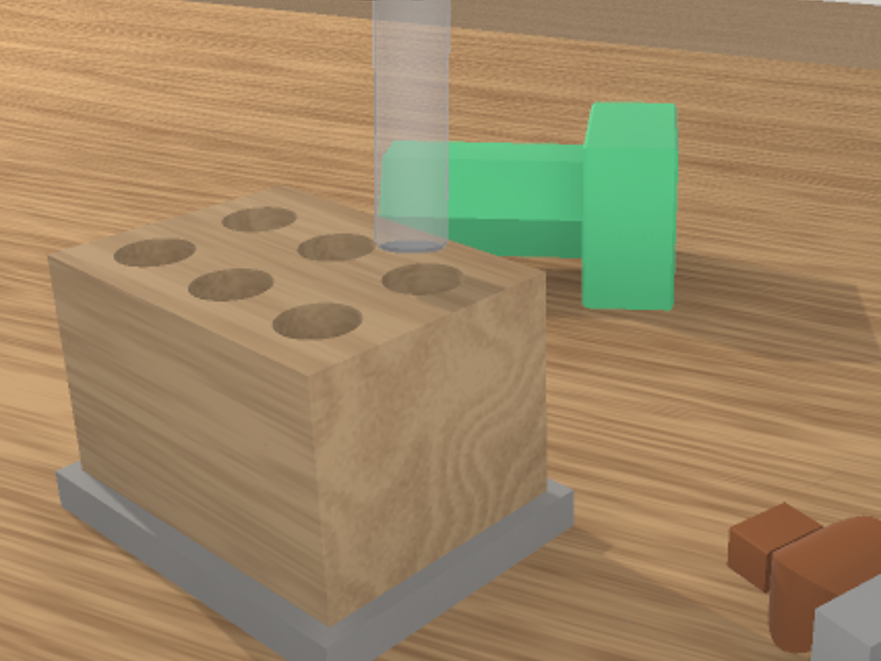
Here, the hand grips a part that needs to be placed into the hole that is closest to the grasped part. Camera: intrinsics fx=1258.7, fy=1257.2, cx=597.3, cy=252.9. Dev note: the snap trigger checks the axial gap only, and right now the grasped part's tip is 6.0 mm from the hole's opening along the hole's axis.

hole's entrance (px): (423, 278)
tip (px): (411, 246)
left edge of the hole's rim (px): (381, 280)
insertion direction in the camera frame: [-0.01, 0.93, 0.37]
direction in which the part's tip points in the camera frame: [-0.03, 0.98, 0.21]
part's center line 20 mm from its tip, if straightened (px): (406, 144)
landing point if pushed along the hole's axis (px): (412, 275)
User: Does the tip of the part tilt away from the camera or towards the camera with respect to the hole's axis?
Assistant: towards
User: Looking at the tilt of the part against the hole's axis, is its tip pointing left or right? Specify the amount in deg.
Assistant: 3 degrees left
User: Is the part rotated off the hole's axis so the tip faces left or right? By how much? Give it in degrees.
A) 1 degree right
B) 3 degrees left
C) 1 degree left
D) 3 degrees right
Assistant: B
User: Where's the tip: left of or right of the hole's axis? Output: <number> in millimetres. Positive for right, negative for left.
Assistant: -1.9
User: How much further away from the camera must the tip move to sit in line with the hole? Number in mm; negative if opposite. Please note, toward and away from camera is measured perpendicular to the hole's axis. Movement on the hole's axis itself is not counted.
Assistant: -1.6
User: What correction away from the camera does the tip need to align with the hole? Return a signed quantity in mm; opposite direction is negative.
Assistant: -1.6
